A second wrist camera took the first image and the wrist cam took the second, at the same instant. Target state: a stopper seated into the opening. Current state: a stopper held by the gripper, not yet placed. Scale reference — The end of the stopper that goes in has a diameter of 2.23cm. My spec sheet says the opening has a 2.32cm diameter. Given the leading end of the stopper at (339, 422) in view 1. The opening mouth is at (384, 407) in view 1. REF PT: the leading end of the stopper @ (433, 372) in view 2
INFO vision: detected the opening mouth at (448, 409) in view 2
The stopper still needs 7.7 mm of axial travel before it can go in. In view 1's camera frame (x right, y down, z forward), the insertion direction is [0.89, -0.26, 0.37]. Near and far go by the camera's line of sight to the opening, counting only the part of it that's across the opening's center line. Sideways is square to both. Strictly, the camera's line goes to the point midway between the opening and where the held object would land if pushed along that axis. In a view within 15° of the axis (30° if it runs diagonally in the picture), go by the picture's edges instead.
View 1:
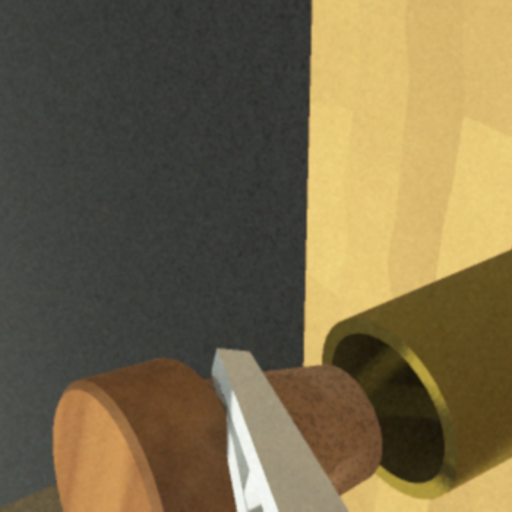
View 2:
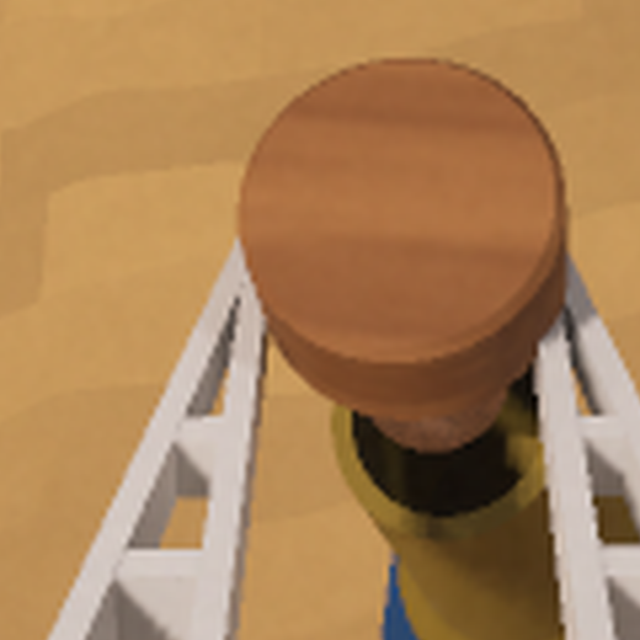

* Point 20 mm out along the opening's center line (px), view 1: (276, 458)
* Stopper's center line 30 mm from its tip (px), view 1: (166, 480)
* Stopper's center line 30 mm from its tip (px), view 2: (409, 243)
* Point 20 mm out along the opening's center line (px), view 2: (409, 334)
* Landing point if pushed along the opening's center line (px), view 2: (448, 399)
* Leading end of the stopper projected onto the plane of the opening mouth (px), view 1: (378, 403)

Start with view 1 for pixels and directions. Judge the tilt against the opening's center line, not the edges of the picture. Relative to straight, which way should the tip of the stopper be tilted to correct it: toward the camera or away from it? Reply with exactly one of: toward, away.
toward

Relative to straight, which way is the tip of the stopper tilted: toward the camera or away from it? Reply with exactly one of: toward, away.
away

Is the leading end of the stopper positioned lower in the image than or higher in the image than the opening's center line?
Higher

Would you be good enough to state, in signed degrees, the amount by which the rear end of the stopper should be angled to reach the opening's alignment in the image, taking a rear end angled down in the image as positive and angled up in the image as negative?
+5°

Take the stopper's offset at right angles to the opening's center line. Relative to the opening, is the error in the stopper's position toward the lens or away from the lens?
Away from the lens
